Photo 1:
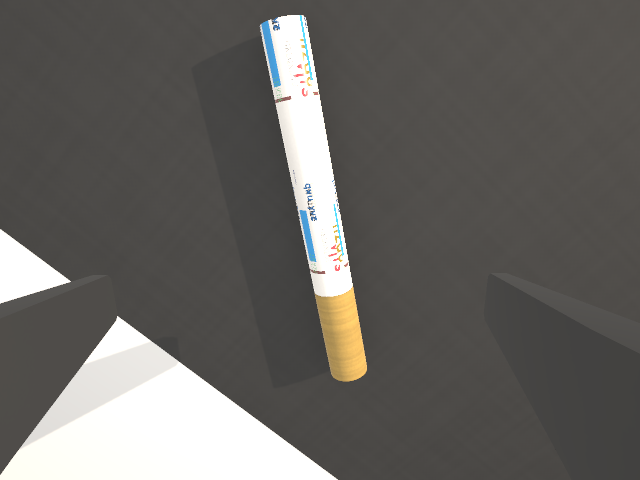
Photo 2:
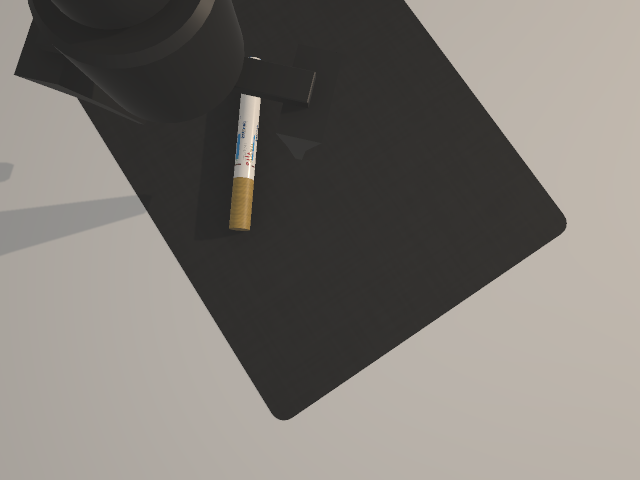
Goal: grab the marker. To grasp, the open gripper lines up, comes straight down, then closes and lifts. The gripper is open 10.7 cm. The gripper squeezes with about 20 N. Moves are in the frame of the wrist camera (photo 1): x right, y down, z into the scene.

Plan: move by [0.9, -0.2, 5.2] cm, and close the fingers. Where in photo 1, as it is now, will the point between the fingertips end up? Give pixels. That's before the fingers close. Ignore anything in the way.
[325, 272]

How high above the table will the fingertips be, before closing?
0.5 cm

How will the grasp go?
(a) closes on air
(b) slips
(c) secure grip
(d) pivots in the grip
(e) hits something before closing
c
